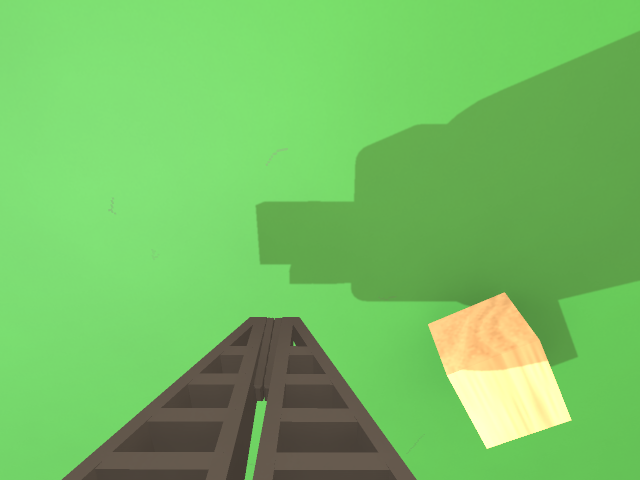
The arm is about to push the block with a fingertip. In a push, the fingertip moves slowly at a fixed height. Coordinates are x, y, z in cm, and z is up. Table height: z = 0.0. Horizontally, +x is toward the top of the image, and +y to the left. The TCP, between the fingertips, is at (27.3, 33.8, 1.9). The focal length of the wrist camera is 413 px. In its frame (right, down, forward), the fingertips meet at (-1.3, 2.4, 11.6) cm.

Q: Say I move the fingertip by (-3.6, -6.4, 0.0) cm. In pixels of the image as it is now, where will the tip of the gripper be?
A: (481, 417)

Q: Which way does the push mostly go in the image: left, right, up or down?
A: right

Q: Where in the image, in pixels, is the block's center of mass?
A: (495, 369)

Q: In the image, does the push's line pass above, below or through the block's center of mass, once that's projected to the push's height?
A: Below it

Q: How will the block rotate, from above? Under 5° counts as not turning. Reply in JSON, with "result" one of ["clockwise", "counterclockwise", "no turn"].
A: {"result": "counterclockwise"}

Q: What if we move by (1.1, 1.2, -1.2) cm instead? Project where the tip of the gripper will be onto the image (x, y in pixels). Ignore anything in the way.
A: (237, 269)

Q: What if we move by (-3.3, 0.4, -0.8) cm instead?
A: (268, 390)

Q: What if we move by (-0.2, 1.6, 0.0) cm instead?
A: (220, 328)

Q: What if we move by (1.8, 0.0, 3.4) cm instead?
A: (252, 353)
